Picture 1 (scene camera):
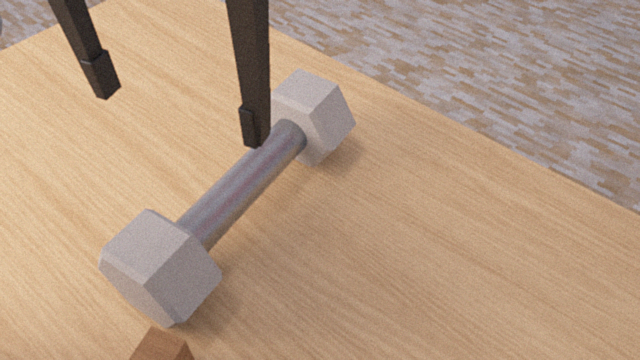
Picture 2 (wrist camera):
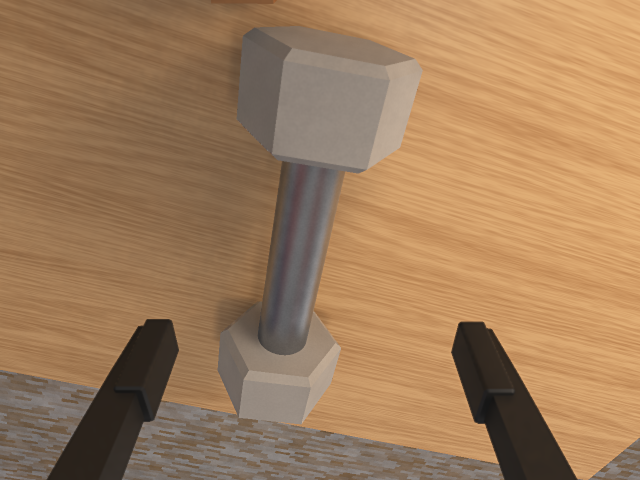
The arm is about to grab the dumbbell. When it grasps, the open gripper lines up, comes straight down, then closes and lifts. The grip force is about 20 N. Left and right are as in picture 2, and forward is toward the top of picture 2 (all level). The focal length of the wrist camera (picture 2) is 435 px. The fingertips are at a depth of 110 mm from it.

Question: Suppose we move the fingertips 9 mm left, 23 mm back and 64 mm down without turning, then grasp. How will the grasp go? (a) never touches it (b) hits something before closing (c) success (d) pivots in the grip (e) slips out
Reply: e

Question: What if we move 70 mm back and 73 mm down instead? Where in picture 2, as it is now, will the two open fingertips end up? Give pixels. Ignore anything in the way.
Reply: [244, 329] and [390, 330]

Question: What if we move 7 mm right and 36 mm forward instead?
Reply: [177, 207] and [515, 211]

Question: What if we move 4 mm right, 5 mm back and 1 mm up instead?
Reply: [192, 353] and [465, 355]

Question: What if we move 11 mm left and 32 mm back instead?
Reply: [158, 414] and [398, 415]

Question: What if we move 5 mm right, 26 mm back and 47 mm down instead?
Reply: [235, 293] and [421, 295]

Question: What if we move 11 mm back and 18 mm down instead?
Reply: [199, 317] and [432, 318]

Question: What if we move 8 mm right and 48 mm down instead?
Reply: [238, 233] and [441, 235]

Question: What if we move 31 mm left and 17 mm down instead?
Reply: [85, 290] and [331, 292]
